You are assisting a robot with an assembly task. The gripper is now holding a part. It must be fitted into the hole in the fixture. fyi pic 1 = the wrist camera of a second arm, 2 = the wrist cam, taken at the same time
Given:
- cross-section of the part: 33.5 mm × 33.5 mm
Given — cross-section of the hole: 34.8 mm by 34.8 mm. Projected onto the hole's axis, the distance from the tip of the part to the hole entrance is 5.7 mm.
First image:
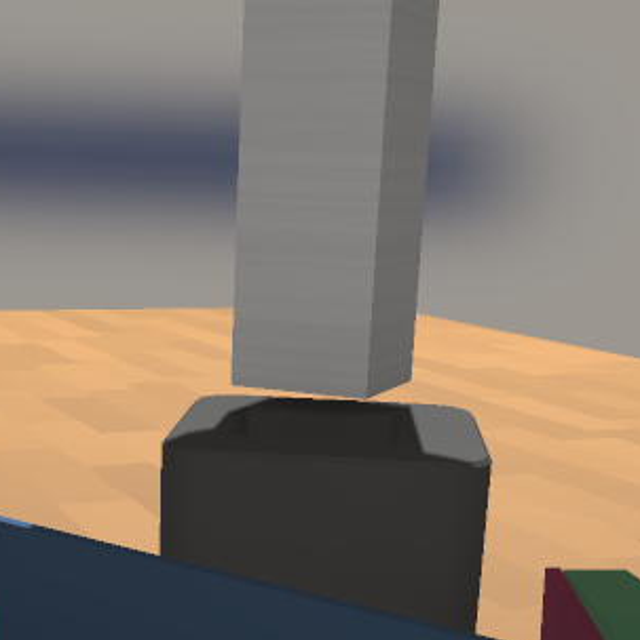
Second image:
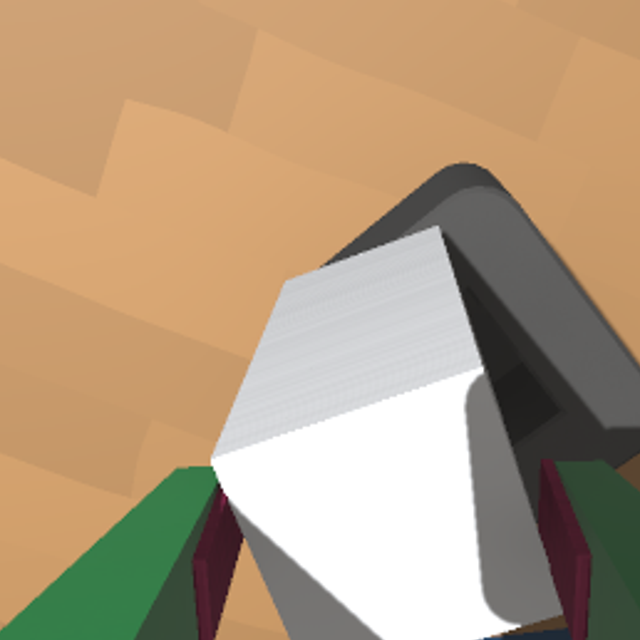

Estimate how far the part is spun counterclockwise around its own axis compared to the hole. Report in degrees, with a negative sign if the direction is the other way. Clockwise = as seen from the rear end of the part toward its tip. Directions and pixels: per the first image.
-18.9
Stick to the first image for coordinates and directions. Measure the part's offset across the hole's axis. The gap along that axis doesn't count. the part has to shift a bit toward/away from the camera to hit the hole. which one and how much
toward, 22.9 mm
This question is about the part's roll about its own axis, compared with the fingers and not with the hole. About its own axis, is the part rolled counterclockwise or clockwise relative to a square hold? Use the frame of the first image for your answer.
Counterclockwise
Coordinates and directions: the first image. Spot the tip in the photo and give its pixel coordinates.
[323, 383]
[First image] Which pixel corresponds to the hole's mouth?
[317, 423]
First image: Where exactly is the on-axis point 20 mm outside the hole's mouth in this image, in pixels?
[322, 334]
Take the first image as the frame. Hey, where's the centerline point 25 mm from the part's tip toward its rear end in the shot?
[328, 277]
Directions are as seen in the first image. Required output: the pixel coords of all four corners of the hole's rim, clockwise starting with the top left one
[247, 406], [393, 414], [396, 442], [232, 433]
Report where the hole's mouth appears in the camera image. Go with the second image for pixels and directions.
[451, 401]
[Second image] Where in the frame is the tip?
[388, 328]
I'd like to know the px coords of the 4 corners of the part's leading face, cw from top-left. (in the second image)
[285, 281], [438, 225], [488, 374], [341, 424]
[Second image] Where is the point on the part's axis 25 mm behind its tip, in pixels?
[388, 360]
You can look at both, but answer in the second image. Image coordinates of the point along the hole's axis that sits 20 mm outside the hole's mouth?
[457, 431]
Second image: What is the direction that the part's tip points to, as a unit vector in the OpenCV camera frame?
[0.03, -0.36, 0.93]
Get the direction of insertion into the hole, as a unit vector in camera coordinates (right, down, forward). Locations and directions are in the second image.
[0.03, -0.36, 0.93]
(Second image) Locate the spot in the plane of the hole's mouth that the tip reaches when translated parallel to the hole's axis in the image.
[387, 321]
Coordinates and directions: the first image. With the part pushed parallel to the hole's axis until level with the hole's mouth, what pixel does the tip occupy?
[321, 406]
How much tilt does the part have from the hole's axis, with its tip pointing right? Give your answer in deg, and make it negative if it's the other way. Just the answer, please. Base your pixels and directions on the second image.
0.0
